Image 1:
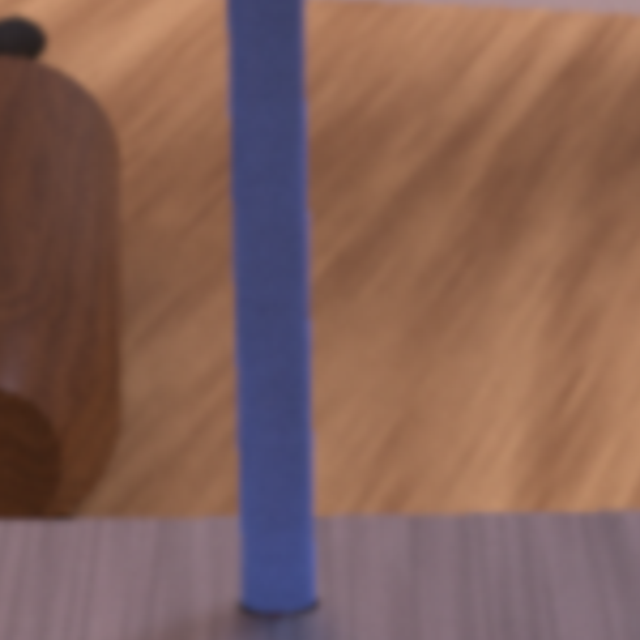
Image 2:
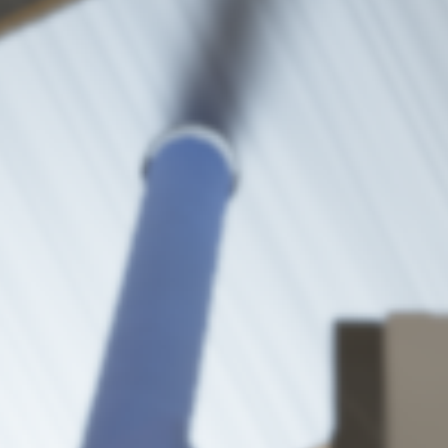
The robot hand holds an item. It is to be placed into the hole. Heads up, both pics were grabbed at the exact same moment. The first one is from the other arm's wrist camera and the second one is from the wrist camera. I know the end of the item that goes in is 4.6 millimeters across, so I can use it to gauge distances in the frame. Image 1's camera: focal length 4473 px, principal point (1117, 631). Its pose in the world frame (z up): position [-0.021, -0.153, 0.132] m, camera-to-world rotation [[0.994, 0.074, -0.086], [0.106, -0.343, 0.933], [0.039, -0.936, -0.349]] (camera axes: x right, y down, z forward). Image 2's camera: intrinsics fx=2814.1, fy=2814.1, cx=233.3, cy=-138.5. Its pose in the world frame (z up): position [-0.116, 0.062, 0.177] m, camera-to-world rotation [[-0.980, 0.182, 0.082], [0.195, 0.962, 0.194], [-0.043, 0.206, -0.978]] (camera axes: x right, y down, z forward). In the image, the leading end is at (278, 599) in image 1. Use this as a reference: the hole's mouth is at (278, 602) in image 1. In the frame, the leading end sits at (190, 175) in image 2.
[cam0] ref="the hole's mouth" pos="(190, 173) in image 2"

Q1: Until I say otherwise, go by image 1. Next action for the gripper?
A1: It's lined up and straight, so push it straight in.
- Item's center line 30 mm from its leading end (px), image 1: (268, 139)
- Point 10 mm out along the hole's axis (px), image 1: (273, 453)
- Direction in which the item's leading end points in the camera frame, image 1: [-0.04, 0.94, 0.35]
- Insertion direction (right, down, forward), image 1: [-0.04, 0.94, 0.35]
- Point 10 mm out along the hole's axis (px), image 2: (178, 235)
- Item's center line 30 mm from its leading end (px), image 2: (145, 394)
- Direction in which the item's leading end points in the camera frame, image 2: [0.05, -0.21, 0.98]
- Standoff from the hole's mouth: 0.2 mm
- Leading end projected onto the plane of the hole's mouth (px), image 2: (190, 175)
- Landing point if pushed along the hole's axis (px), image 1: (278, 602)

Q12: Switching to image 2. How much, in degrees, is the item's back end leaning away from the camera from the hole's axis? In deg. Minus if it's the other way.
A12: 0

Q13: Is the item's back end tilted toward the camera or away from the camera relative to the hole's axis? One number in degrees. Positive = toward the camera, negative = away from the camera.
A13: 0
